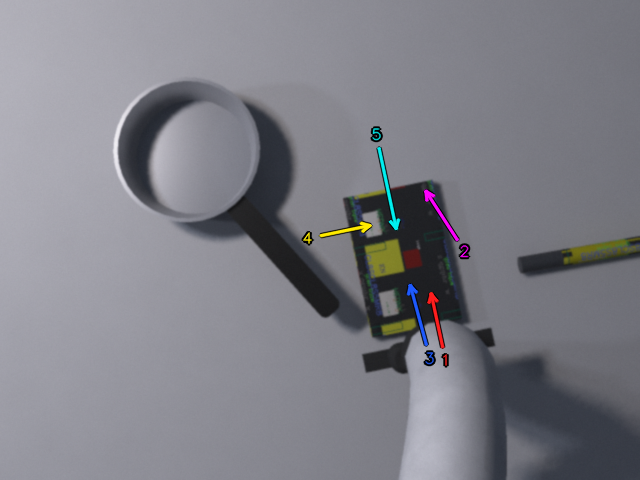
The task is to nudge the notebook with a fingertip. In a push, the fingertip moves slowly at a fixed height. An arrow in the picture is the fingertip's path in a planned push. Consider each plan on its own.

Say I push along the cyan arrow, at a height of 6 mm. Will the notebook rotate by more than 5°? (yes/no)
no

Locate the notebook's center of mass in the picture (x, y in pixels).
(401, 258)

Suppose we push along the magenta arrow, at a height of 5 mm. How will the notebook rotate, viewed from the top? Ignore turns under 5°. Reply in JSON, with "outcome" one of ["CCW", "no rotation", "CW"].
{"outcome": "CCW"}
